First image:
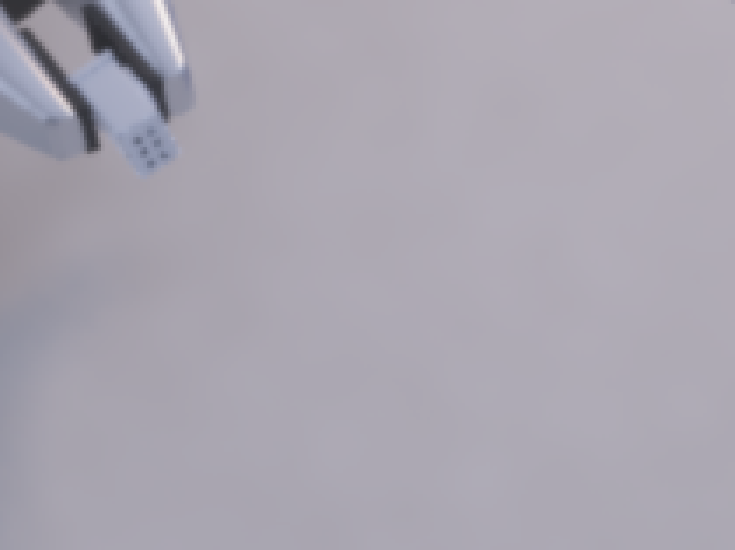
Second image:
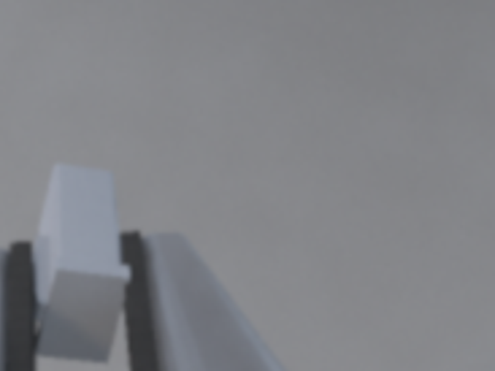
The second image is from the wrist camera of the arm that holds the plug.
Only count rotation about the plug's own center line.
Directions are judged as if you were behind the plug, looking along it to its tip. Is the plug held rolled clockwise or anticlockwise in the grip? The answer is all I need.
clockwise
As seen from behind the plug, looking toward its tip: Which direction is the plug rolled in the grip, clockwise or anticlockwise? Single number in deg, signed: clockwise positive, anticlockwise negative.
15
